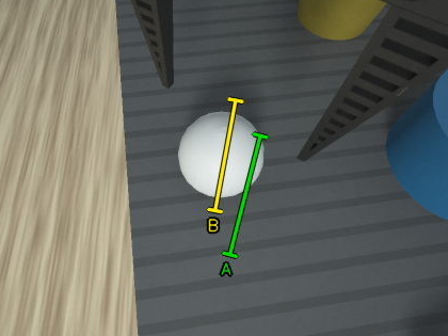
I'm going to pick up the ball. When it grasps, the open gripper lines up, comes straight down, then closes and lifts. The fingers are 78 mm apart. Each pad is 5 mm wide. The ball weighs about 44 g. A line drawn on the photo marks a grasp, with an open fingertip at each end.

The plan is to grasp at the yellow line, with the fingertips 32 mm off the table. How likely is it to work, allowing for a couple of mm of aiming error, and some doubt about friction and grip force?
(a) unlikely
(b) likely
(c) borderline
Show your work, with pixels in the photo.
Open fingertips: (215, 210) and (235, 100)
Way in: clear.
The fingers overlap it by 20 mm from their tips.
Width at the pads: 49 mm
Once gripped, the pads press on it about 10° from head-on.
Weight: about 44 g
Center of mass: (220, 155), 3 mm horizontally from the middle of where it's gripped
The pads can hold that.
Answer: b
